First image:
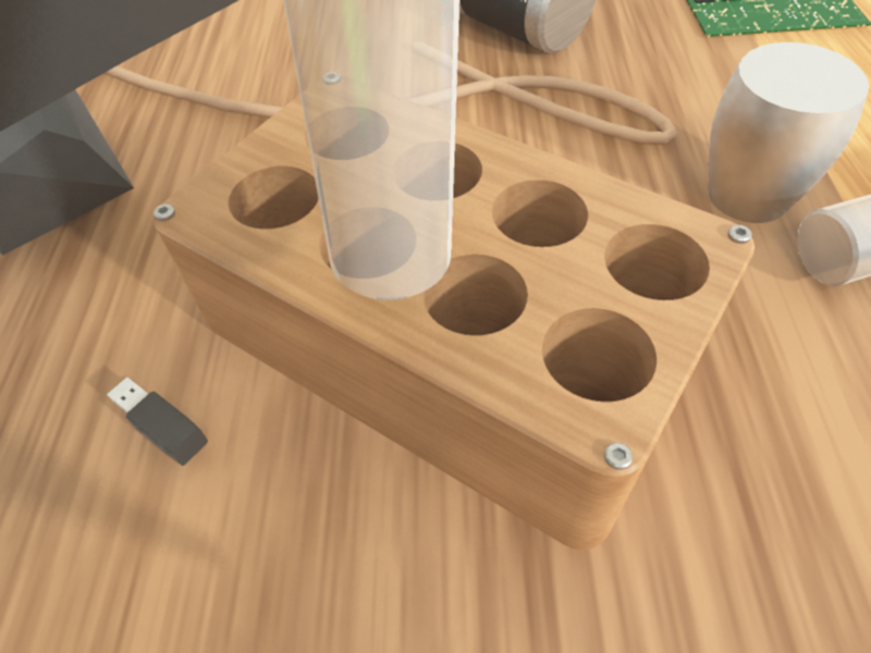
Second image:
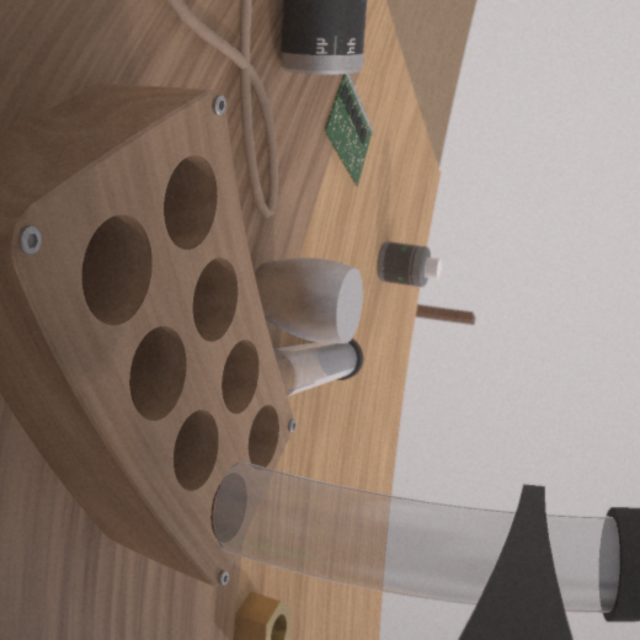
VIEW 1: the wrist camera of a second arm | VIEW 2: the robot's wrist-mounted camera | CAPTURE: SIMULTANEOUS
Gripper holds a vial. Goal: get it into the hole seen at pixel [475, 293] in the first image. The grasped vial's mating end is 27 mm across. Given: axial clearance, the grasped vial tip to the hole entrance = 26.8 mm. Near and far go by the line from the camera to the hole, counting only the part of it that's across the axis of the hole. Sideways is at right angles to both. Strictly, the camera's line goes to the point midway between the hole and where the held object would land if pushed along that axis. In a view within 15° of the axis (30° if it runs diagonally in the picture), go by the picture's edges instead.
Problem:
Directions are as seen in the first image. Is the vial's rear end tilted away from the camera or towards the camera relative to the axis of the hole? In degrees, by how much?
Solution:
away, 0.9 degrees

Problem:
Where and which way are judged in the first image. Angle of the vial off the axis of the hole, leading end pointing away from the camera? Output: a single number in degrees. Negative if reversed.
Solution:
-0.9

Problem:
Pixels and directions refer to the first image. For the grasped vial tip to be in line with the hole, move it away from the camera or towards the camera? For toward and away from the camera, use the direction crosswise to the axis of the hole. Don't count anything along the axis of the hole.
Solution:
away

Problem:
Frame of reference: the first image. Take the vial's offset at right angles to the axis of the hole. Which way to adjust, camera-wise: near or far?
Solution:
Far.

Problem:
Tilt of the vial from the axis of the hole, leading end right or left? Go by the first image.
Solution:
left

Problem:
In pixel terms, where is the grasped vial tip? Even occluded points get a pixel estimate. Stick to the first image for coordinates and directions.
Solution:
(390, 256)

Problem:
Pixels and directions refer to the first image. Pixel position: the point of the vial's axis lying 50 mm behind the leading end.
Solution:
(375, 46)

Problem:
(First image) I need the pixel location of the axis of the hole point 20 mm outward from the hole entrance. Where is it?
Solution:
(475, 240)

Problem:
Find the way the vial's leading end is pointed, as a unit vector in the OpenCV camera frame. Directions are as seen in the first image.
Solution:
[0.00, 0.61, 0.79]

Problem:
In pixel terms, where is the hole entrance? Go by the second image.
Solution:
(197, 450)

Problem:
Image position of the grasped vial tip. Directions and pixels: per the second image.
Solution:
(233, 506)

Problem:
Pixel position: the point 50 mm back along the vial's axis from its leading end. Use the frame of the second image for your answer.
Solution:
(408, 547)

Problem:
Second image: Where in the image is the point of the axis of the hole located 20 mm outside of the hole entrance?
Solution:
(249, 467)

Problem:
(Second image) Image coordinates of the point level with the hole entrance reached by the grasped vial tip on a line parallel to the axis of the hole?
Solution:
(158, 478)

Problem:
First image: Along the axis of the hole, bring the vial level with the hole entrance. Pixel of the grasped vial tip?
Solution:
(400, 327)

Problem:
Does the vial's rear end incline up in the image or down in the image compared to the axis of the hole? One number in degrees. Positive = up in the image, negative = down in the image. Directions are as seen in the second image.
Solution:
1.3

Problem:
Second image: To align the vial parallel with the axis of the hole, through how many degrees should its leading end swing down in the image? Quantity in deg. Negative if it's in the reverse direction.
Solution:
-1.3
